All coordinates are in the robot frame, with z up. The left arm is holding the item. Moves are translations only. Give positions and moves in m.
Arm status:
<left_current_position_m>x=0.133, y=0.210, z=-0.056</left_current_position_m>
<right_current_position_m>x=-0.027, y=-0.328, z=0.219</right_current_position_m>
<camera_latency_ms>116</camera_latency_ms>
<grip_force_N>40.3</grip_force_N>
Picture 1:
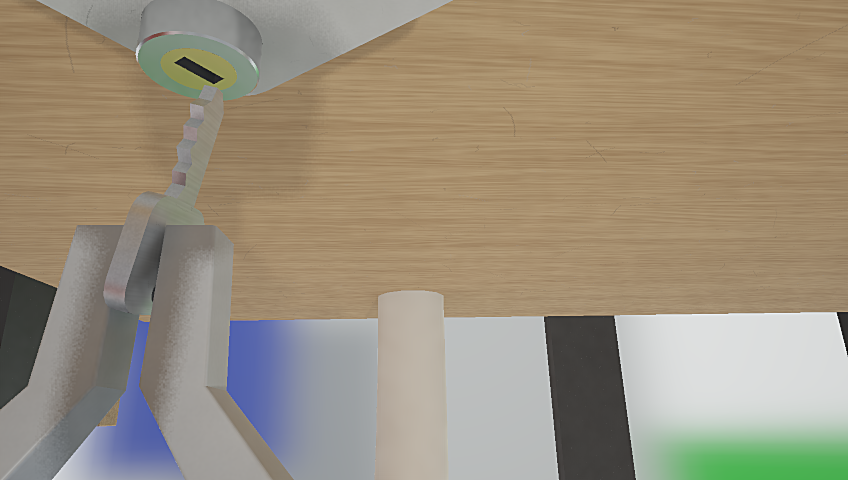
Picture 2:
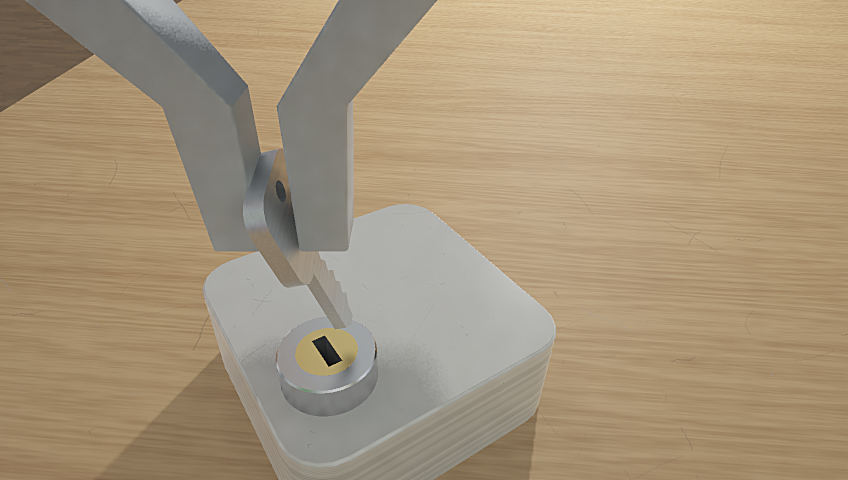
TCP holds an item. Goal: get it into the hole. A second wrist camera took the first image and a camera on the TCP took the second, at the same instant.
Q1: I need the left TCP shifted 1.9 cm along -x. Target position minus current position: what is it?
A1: x=-0.019, y=0.000, z=0.000
